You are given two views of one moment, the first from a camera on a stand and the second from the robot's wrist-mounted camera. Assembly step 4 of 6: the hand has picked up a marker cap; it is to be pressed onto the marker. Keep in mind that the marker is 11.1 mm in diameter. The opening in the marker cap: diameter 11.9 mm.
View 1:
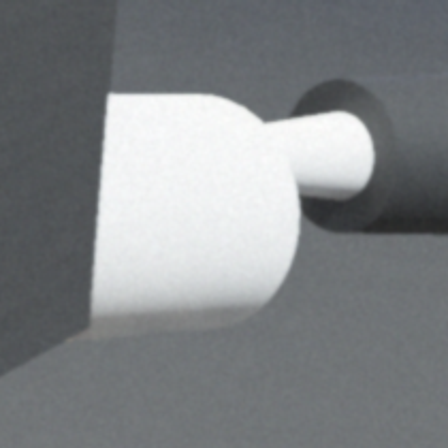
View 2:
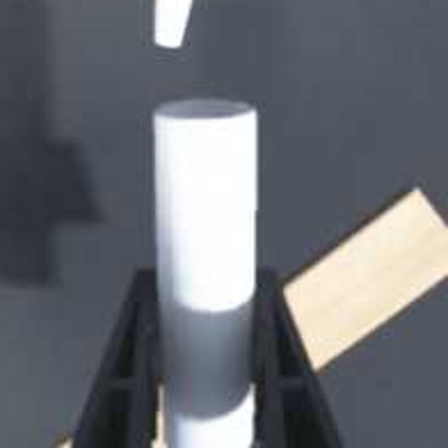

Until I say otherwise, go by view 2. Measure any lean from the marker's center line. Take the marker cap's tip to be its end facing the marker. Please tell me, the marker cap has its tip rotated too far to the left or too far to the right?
Too far to the left.
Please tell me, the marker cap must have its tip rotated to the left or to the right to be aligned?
To the right.
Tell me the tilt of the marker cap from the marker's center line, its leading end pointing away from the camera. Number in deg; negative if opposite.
1.2
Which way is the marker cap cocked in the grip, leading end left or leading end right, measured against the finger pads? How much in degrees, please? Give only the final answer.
0.0°
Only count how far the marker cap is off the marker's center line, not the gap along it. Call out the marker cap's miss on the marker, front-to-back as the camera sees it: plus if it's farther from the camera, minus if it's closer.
+2 mm
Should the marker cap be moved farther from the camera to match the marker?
No
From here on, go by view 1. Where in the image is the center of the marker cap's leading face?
(202, 213)
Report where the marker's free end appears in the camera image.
(228, 158)
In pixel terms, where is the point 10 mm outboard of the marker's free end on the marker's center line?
(117, 159)
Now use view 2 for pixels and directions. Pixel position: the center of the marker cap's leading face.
(204, 109)
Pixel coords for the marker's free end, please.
(167, 42)
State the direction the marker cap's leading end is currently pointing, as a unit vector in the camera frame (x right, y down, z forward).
[0.00, -0.97, -0.26]
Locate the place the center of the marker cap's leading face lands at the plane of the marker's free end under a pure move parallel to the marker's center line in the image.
(214, 46)
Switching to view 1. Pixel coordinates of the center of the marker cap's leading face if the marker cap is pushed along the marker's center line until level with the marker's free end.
(302, 210)
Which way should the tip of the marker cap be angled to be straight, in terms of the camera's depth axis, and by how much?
Toward the camera, 8.6°
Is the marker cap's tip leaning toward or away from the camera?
It's leaning away from the camera.
